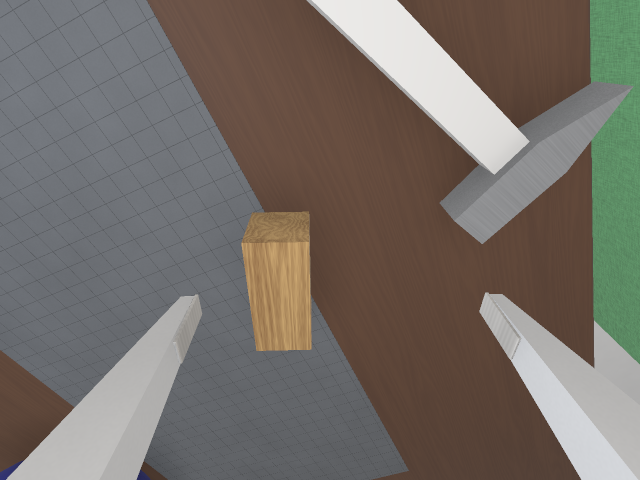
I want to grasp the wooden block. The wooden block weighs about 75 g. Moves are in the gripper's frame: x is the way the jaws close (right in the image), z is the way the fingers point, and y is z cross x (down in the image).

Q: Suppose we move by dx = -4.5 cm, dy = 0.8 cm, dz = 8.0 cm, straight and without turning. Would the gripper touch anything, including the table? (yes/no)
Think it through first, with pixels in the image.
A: Path of the gripper's tip: (342, 302) to (245, 215)
Height above the table: 11.8 cm to 3.8 cm
Nothing is in the way.
Answer: no

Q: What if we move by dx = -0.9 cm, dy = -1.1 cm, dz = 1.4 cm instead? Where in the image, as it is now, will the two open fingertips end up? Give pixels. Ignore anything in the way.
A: (179, 250) and (445, 249)

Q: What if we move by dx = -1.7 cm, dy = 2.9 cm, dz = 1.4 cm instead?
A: (178, 337) and (406, 335)
